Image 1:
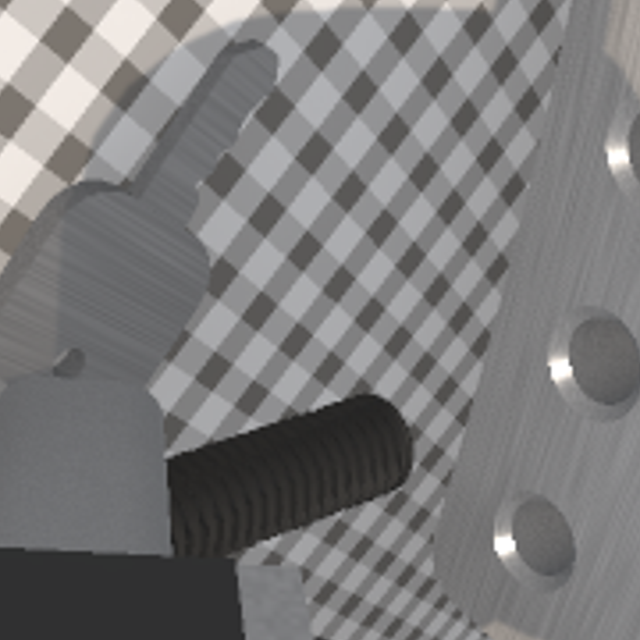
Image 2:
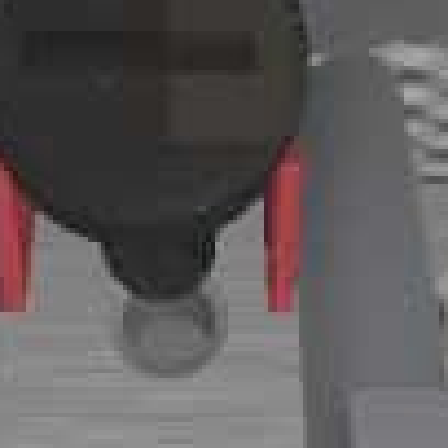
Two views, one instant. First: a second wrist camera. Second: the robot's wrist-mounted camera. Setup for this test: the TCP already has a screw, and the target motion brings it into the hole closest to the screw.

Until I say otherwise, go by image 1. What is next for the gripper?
It's lined up and straight, so guide it straight in.
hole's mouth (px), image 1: (595, 364)
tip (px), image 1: (379, 441)
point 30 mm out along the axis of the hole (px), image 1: (452, 416)
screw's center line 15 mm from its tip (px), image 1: (280, 477)
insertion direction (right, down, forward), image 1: [0.84, -0.29, 0.46]
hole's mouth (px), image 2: (168, 317)
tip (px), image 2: (160, 248)
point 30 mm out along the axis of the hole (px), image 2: (162, 273)
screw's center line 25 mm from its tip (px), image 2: (153, 187)
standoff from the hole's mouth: 42.4 mm
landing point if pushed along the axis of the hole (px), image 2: (168, 316)
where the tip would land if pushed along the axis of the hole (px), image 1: (594, 363)
